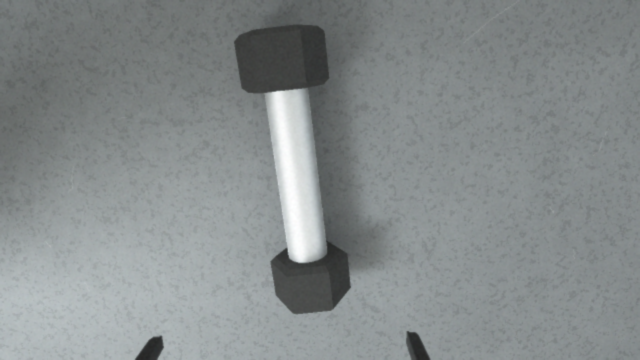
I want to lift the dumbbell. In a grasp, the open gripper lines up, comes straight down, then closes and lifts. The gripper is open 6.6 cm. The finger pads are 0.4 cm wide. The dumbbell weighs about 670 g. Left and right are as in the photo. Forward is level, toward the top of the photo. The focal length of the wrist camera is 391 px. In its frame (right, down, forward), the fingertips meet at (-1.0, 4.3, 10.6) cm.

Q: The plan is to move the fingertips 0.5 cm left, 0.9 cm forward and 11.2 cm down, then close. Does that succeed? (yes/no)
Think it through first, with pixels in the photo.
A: Open fingertips: (230, 186) and (352, 184)
Their height above the table: 3.9 cm
Way in: clear.
Between the pads: nothing. They close 0.6 cm short of it.
Answer: no

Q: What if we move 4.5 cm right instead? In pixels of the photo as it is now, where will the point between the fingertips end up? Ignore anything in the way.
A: (448, 338)
